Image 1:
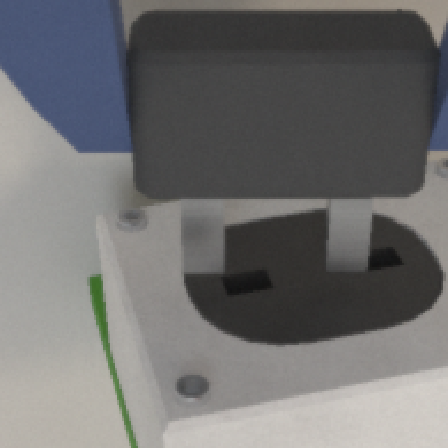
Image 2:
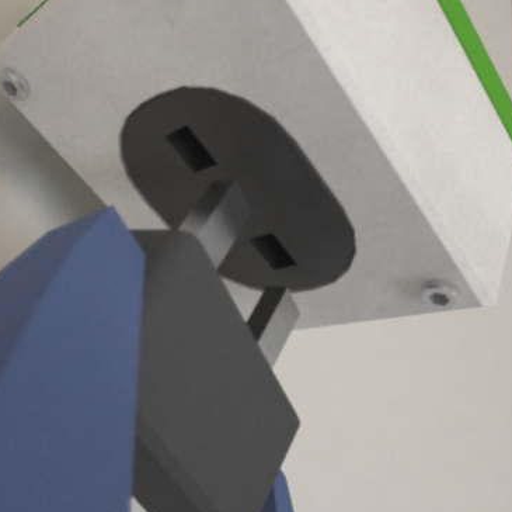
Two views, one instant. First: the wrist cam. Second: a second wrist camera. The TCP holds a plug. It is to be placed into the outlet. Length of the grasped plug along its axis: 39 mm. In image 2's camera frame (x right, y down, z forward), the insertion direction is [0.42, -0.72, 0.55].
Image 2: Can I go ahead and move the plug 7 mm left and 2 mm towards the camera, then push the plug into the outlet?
No. Swing the plug's back end 3° right, pivoting on its leading end. Turn it 14° counterclockwise, as seen from its back end. Then make that move, and push it straight in.
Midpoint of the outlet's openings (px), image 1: (312, 270)
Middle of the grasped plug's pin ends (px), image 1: (274, 267)
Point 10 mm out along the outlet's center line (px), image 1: (315, 219)
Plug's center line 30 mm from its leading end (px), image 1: (279, 91)
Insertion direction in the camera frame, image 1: [0.01, 0.77, 0.64]
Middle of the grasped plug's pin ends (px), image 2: (261, 249)
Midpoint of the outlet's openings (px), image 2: (233, 203)
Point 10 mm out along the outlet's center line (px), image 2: (207, 248)
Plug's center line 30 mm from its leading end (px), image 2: (167, 407)
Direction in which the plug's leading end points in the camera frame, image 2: [0.46, -0.71, 0.53]
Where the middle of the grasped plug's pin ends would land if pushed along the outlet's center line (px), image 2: (269, 232)
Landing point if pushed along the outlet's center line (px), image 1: (273, 286)

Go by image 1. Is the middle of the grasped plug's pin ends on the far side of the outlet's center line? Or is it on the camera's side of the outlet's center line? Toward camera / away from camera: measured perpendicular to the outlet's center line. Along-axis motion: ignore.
Camera's side

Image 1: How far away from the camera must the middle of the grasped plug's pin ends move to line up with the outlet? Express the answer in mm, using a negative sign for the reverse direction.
4
